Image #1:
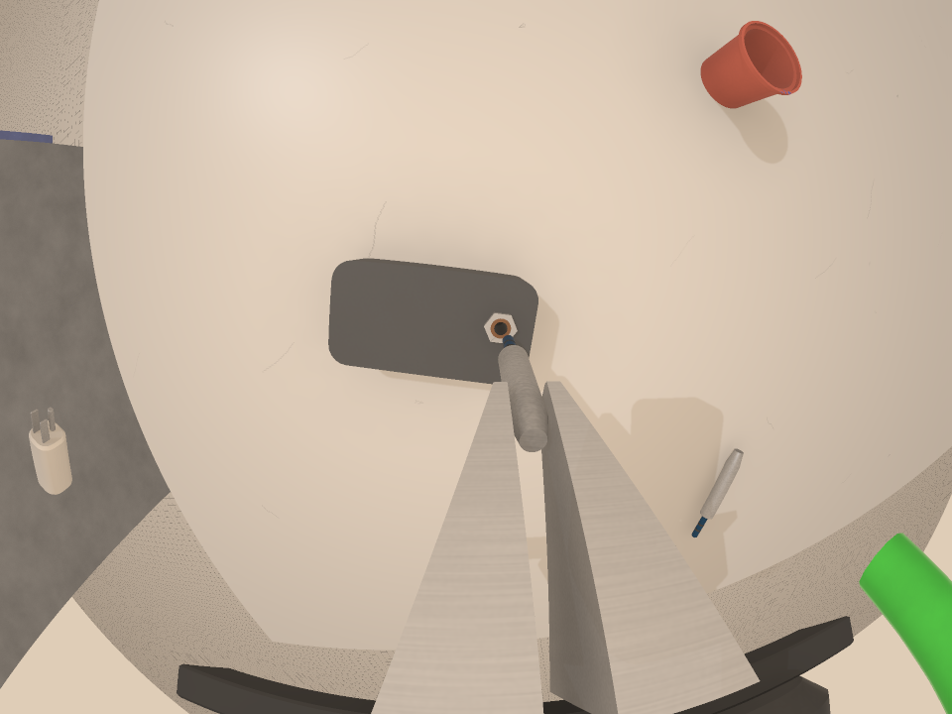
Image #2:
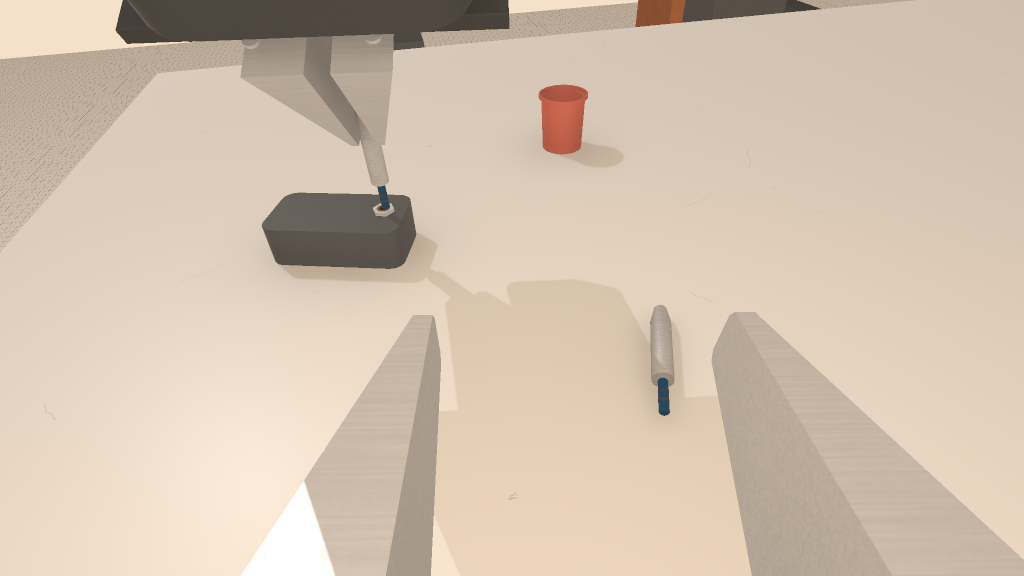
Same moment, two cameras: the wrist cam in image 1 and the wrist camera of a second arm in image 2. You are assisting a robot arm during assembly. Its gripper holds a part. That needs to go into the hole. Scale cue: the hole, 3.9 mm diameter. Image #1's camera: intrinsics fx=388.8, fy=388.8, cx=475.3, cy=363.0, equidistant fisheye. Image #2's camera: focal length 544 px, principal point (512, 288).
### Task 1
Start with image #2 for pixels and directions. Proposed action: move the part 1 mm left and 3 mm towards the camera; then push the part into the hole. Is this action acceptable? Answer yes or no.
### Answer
No. That move goes the wrong way. Tilt the part's tail end 6° away from the camera, pivoting on its tip. Move the part 1 mm left and 3 mm away from the camera. Then guide it straight in.
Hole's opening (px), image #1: (500, 328)
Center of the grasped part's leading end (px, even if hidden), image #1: (508, 340)
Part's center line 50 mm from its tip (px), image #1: (533, 440)
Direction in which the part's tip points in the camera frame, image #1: [-0.01, -0.40, 0.92]
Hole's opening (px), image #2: (383, 208)
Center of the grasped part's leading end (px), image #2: (386, 207)
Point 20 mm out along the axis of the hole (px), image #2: (374, 167)
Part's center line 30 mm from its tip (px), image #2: (372, 148)
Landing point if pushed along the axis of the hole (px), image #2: (386, 211)
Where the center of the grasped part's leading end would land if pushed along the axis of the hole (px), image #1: (507, 338)
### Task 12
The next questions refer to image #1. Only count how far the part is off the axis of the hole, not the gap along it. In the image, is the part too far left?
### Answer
No
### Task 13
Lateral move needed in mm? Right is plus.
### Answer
-2 mm
